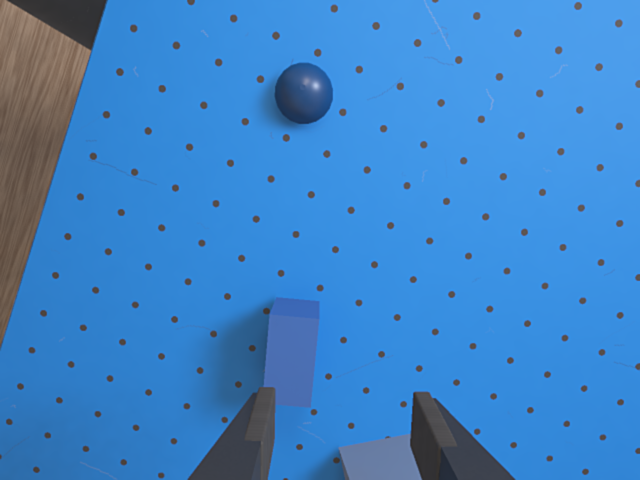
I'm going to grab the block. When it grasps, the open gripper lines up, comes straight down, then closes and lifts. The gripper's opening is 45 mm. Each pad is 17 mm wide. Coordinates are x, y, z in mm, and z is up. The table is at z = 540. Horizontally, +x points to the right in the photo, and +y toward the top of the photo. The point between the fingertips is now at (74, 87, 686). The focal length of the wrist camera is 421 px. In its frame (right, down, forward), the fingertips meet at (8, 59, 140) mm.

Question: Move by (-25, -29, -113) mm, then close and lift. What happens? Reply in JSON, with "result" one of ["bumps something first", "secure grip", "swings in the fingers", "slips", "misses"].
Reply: {"result": "secure grip"}

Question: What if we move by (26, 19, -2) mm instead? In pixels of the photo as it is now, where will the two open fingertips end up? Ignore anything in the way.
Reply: (352, 358) and (489, 362)
